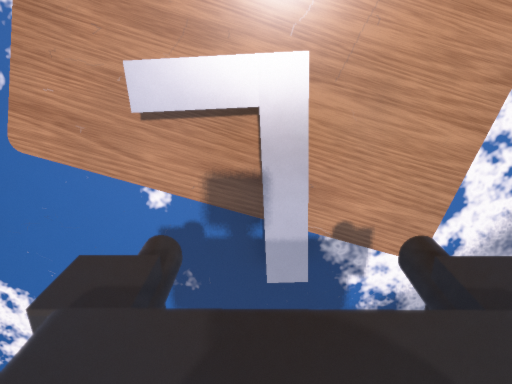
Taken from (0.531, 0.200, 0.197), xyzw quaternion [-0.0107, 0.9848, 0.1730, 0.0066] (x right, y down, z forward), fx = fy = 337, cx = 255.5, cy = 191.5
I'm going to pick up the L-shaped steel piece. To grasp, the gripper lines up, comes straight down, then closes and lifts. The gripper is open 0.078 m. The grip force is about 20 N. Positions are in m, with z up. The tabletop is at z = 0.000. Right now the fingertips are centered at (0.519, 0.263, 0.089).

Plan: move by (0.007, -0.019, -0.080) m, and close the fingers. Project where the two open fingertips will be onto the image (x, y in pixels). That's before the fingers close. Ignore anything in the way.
(199, 152) and (336, 151)

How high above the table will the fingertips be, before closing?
0.009 m

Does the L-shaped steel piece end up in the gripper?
Yes
